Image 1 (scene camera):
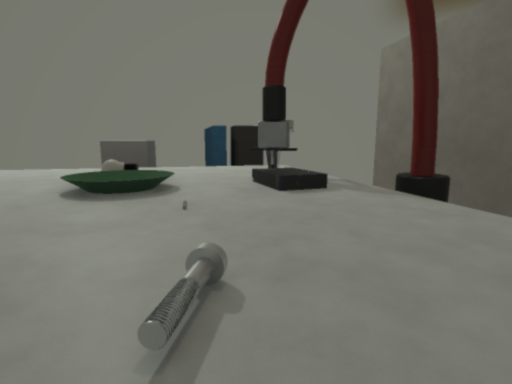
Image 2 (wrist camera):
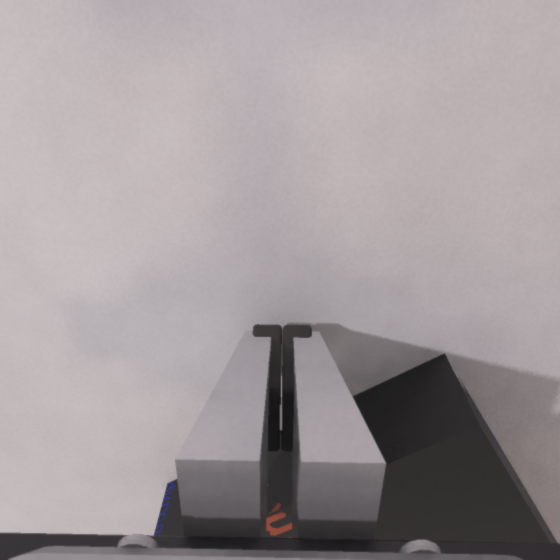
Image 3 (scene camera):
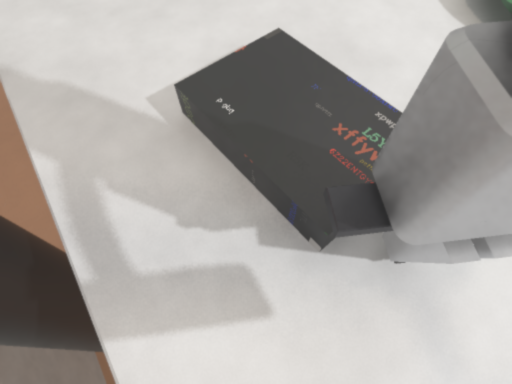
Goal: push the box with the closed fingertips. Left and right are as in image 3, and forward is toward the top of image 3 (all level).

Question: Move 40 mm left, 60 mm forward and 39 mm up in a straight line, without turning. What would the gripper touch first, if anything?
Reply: The box
